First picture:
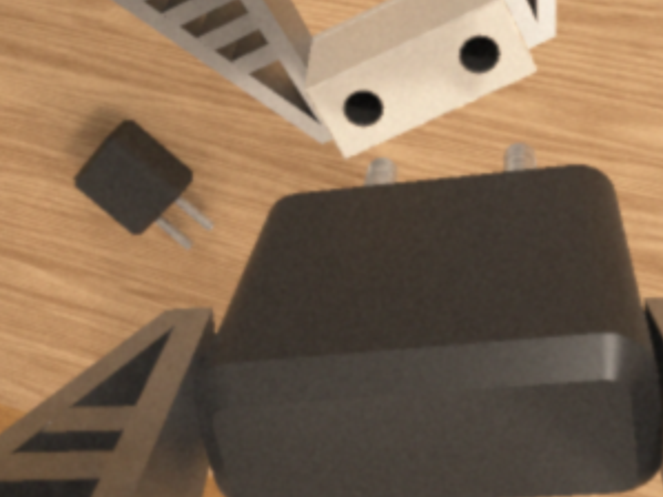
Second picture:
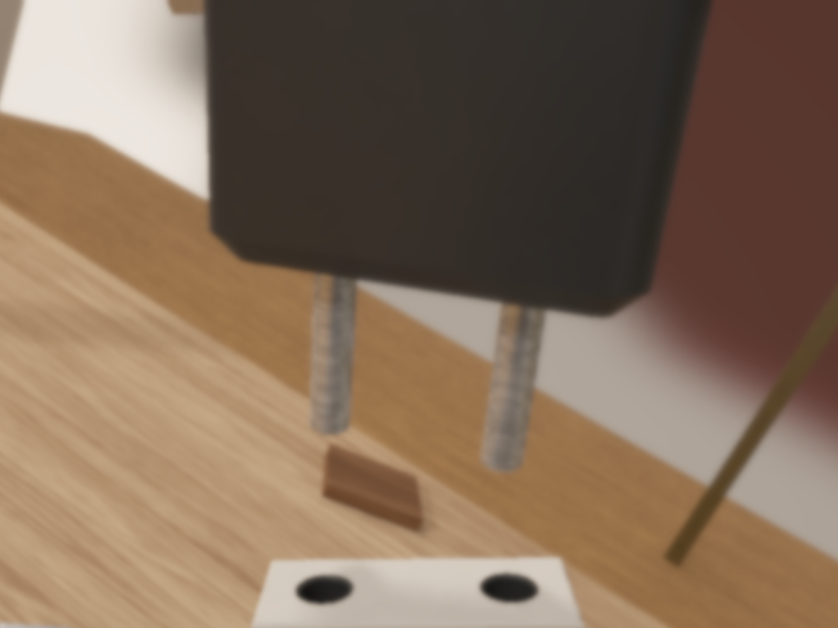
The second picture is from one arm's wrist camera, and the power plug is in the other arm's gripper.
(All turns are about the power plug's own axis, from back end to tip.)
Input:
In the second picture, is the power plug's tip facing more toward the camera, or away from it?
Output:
Away
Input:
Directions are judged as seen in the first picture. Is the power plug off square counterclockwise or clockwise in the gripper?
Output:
Counterclockwise
